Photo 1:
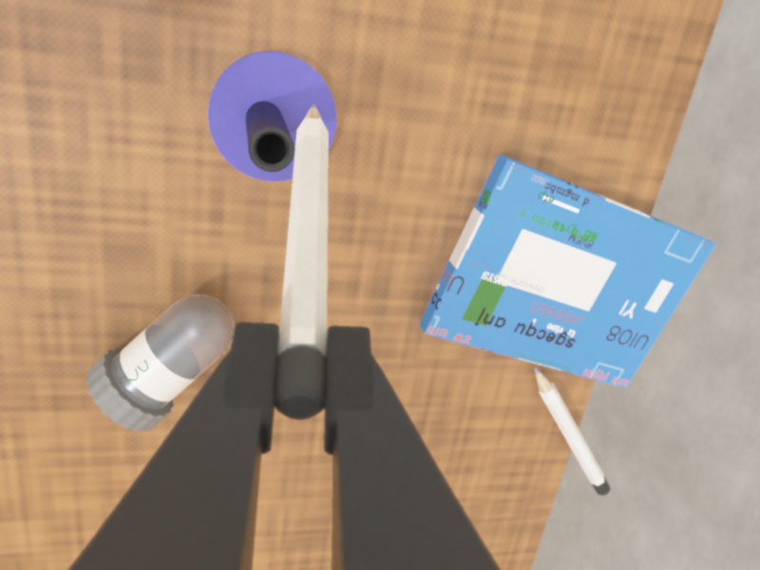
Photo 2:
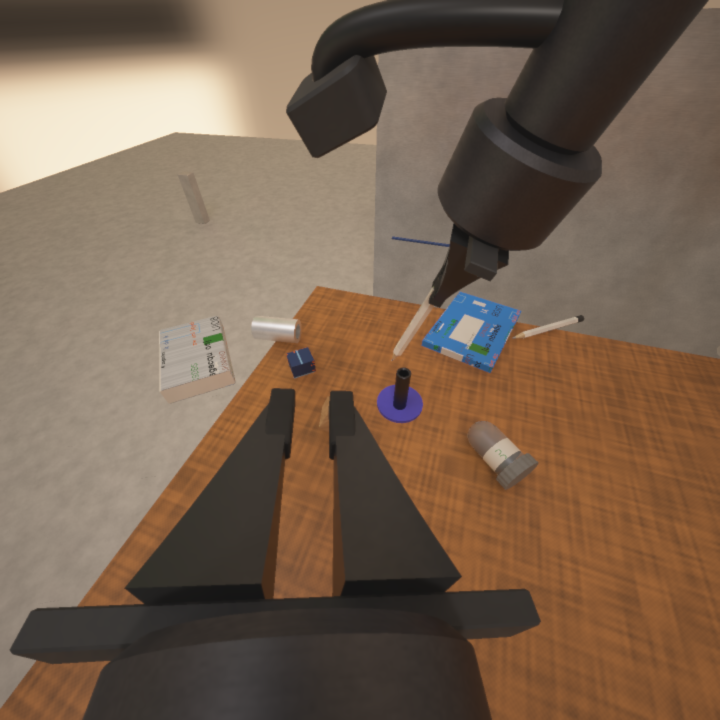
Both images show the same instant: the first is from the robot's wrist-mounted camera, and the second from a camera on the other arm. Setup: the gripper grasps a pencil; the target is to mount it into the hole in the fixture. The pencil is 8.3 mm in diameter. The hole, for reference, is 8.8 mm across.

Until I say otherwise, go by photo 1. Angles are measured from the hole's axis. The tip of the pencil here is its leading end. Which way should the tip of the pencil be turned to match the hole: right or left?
Left

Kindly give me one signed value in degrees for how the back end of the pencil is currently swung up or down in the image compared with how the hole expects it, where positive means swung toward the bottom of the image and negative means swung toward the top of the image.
+17°

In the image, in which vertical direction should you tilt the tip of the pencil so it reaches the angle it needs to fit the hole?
Down

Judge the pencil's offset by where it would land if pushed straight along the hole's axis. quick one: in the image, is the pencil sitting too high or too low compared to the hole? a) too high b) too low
a

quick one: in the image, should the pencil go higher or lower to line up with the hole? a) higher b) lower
b

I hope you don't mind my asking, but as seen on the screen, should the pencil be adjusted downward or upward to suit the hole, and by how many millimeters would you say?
Downward, 12.0 mm

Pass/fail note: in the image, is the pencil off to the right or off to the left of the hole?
Off to the right
